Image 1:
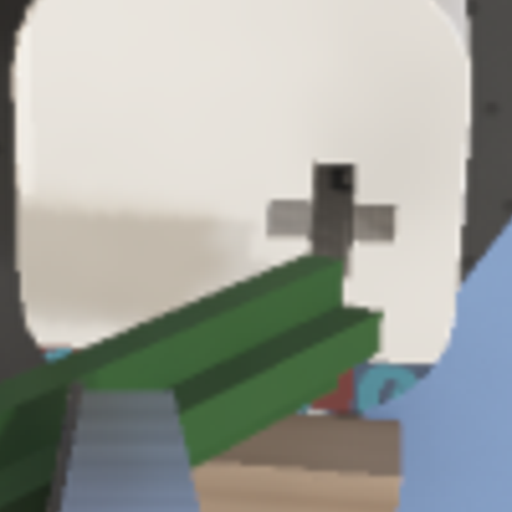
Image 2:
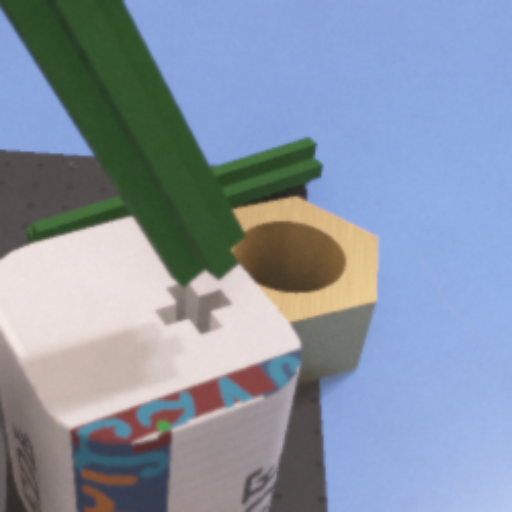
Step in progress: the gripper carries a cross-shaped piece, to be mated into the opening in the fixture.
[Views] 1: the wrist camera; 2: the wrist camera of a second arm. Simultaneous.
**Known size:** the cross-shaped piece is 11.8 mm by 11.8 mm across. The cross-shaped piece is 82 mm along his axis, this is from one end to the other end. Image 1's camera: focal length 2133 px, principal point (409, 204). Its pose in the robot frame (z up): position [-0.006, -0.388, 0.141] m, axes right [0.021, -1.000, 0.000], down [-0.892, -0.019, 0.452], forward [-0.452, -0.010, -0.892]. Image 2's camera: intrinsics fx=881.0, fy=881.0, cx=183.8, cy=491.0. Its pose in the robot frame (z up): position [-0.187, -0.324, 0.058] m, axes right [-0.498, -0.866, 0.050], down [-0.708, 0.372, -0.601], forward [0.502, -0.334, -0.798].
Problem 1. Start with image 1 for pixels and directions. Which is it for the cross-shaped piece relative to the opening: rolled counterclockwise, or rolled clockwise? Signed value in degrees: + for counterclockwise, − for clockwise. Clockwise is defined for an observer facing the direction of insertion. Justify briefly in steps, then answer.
Across its tip, its midline runs from (320, 383) to (327, 255)
Matched to the opening, that would run from (317, 382) to (330, 256)
So it's rolled about 3° counterclockwise
So: 3
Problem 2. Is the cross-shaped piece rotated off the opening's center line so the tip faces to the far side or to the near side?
far side
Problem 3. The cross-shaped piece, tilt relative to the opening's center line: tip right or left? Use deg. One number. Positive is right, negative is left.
26
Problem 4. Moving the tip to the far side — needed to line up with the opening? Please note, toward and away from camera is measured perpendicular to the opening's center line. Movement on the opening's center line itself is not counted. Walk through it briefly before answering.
Image 1: tip at (324, 319), opening at (331, 221)
Image 2: tip at (209, 259), opening at (193, 307)
Let g be the gap along the axis, d the offset away from image 1's camera, and s the offset to the right in image 1
s ≈ -0.1 mm
In image 1 it looks 8.8 mm out along the axis: 0.46 g + 0.89 d = 8.8
In image 2 it looks 7.0 mm out along the axis: 0.75 g - 0.57 d + 0.33 s = 7.0
Solving: g = 12.1 mm, d = 3.6 mm
So: no
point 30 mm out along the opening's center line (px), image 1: (319, 392)
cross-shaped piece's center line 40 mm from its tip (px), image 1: (72, 443)
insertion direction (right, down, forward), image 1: [0.00, -0.45, 0.89]
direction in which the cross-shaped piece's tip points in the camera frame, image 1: [0.42, -0.17, 0.89]
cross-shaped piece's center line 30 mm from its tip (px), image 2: (105, 77)
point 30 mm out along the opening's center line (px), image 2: (207, 131)
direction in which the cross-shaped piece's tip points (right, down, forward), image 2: [0.44, 0.54, 0.72]
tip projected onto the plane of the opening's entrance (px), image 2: (203, 321)
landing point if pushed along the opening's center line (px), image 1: (328, 255)
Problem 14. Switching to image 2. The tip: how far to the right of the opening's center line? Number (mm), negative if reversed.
1.8
